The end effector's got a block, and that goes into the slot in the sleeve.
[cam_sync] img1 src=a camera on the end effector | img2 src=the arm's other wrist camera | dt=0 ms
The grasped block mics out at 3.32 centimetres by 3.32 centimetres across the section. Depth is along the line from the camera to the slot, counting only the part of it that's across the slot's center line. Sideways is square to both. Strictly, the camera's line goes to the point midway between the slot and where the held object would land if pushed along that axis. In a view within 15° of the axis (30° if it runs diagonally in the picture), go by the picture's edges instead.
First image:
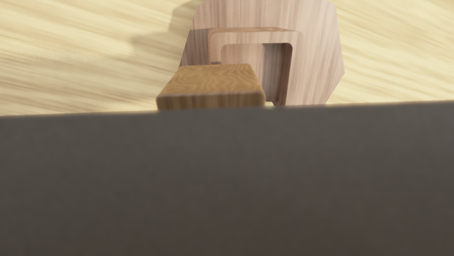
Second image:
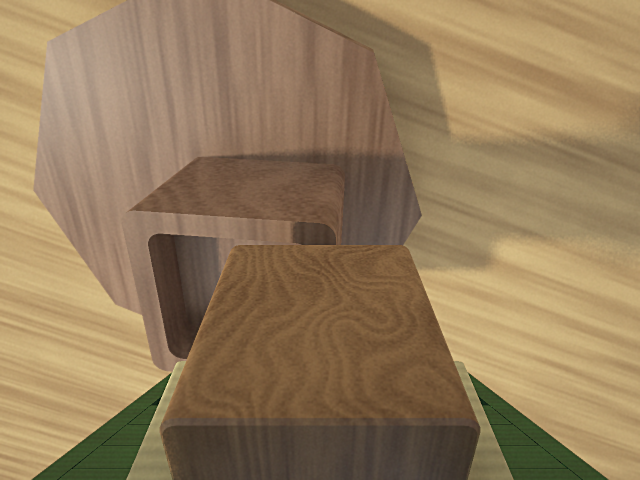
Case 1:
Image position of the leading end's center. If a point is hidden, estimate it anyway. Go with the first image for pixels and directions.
x=217, y=99
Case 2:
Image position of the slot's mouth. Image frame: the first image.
x=255, y=80
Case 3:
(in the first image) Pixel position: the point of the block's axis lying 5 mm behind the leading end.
x=216, y=102
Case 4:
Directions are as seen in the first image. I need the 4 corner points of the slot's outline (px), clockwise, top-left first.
x=220, y=44, x=293, y=42, x=284, y=110, x=222, y=113
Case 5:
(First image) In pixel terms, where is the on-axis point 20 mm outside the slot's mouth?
x=266, y=92
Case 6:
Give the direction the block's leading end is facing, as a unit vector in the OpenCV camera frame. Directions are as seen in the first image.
[-0.01, -0.48, 0.88]
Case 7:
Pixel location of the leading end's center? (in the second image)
x=319, y=316
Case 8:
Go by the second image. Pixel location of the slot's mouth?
x=233, y=306
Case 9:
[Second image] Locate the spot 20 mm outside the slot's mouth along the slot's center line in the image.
x=202, y=371
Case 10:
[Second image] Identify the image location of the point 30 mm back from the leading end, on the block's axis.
x=319, y=454
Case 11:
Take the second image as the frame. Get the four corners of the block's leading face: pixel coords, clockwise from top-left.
x=232, y=246, x=407, y=246, x=393, y=375, x=246, y=375
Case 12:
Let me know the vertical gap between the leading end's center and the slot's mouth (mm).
8.5 mm
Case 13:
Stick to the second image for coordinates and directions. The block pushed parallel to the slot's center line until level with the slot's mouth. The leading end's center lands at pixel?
x=323, y=292
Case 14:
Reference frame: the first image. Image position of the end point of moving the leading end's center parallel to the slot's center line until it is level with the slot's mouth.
x=216, y=93
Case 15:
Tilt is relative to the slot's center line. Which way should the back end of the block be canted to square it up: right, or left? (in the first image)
It should be canted right.
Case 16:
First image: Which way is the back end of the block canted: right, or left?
It's canted left.
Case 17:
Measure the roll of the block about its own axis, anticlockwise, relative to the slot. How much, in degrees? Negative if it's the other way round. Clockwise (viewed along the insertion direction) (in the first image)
2
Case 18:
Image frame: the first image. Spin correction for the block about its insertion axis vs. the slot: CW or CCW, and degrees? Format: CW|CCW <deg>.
CW 2
